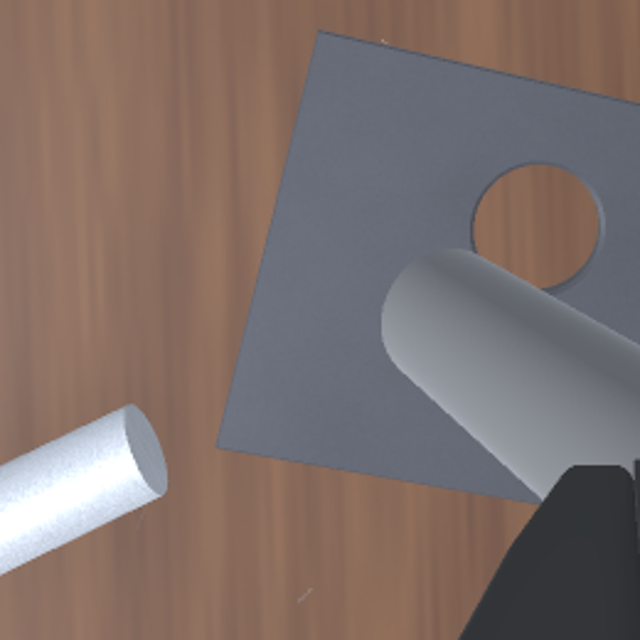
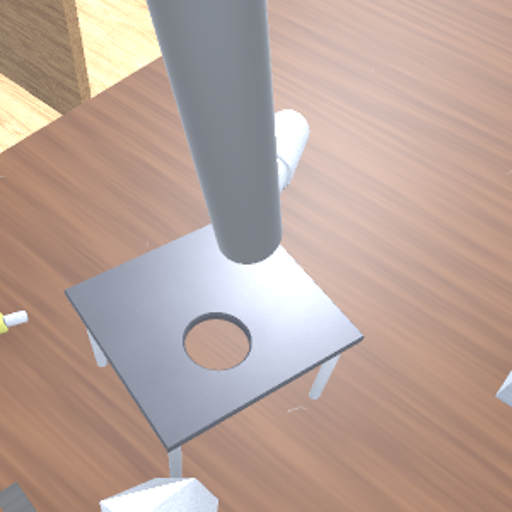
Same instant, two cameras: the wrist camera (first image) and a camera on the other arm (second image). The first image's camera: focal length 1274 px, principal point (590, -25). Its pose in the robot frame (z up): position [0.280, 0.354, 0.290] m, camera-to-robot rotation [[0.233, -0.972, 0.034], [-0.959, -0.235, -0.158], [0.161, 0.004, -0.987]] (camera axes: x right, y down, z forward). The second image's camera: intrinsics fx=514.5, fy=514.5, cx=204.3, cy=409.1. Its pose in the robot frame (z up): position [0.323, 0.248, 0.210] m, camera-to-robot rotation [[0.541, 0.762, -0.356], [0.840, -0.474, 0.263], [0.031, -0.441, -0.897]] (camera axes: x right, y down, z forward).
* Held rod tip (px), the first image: (445, 315)
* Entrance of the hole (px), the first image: (538, 229)
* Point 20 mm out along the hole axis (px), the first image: (552, 252)
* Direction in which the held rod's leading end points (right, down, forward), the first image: [-0.45, -0.01, 0.89]
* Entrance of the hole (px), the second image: (217, 340)
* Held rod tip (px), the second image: (249, 234)
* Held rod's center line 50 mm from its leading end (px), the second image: (227, 114)
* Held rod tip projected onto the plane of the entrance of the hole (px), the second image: (239, 301)
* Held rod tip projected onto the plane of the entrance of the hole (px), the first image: (436, 265)

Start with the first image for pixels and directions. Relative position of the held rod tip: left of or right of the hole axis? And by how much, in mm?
Left, 19.0 mm

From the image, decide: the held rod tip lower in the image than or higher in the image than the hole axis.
Lower
